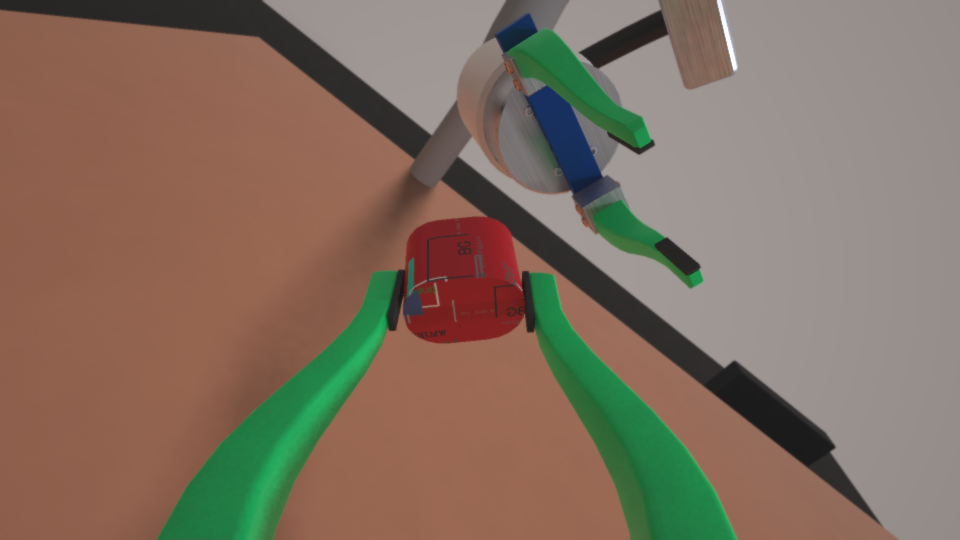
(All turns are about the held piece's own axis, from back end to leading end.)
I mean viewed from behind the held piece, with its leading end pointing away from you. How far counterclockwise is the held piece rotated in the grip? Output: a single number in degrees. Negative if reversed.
5
